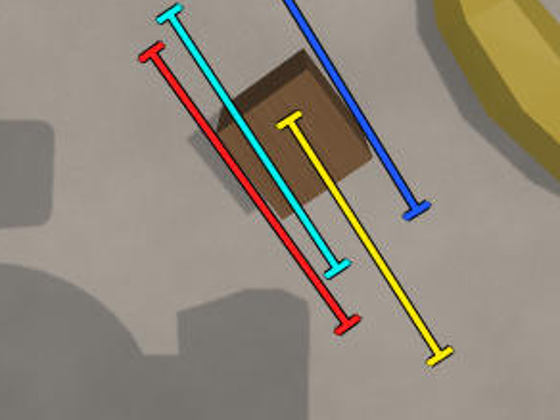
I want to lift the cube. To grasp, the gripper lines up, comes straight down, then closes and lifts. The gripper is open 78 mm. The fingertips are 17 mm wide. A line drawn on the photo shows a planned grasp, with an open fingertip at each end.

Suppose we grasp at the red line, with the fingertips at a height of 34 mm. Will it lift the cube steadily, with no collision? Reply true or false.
false
